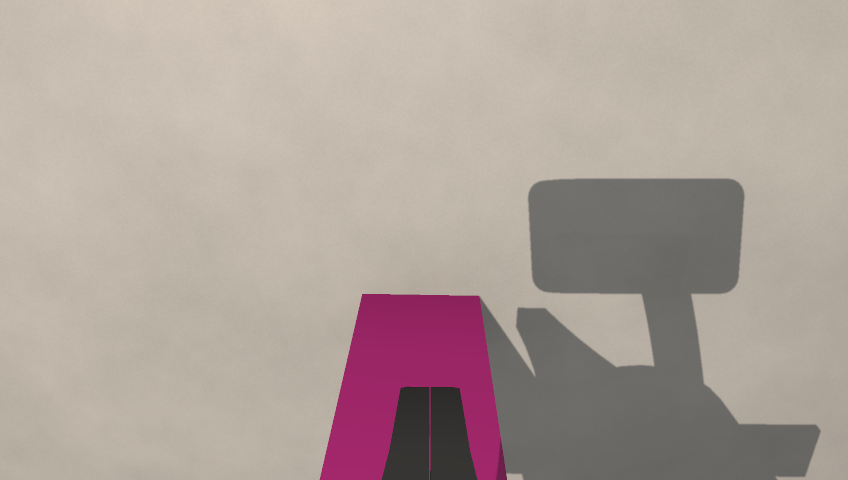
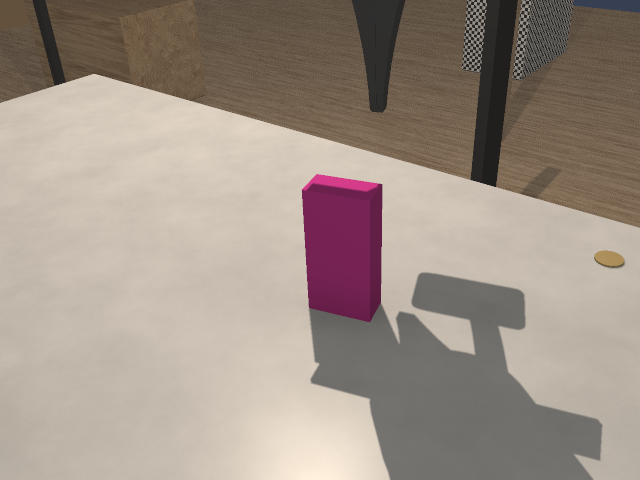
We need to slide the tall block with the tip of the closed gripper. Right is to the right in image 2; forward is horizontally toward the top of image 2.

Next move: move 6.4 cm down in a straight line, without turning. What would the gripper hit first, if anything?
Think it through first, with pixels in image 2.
Path of the gripper's tip: (378, 110) to (377, 190)
Height above the table: 13.1 cm to 6.6 cm
Nothing is in the way.
Answer: Nothing
